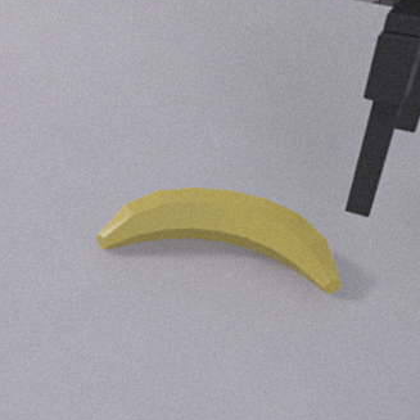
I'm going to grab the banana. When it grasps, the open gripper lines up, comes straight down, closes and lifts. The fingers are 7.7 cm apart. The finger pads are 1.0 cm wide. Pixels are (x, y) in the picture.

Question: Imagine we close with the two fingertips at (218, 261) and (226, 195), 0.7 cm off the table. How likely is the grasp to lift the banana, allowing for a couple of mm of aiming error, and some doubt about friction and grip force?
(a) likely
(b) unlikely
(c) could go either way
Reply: a
